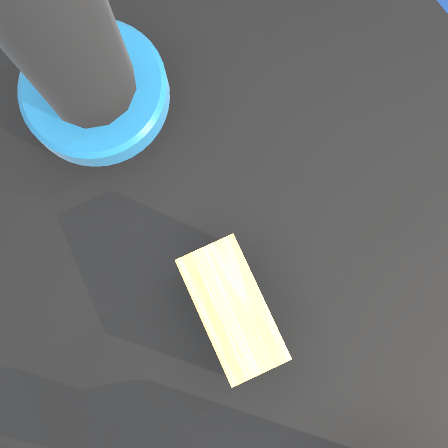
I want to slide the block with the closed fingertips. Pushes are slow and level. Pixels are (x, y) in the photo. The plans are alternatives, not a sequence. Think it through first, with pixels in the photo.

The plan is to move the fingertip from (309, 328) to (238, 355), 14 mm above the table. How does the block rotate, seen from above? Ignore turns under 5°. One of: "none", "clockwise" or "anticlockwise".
Center of mass: (232, 309)
Looking along the push, its line passes 25 mm left of the center of mass.
Pushing on the left turns it clockwise.
Answer: clockwise

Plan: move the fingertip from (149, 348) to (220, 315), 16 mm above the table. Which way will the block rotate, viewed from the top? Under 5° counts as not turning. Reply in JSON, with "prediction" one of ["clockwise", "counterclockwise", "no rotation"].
Center of mass: (232, 309)
The line of the push goes through the center of mass.
That leaves almost no lever to turn it.
Answer: {"prediction": "no rotation"}

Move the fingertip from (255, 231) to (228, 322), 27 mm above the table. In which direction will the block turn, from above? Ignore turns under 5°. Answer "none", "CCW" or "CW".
Center of mass: (232, 309)
The line of the push goes through the center of mass.
The fingertip meets that side 49° from head-on, so it slides along it, and the force ends up right of the center of mass.
That turns it counterclockwise.
Answer: CCW
